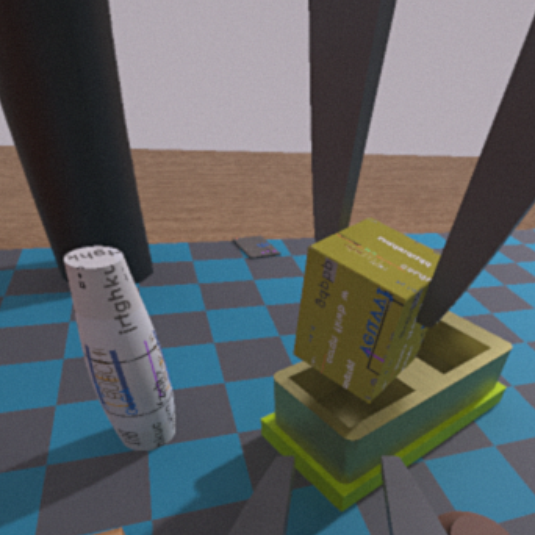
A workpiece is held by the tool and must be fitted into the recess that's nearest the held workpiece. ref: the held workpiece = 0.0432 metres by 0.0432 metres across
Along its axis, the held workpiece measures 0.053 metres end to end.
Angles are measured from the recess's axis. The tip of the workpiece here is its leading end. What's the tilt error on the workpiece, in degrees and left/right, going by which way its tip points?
6.5° left
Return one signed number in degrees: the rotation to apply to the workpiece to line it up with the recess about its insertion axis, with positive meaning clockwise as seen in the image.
13.3
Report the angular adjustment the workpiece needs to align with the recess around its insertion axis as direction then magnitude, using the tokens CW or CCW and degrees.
CW 13.3
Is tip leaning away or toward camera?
away
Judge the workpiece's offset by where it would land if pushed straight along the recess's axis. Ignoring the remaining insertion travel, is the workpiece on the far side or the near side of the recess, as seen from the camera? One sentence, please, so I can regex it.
It is on the far side.
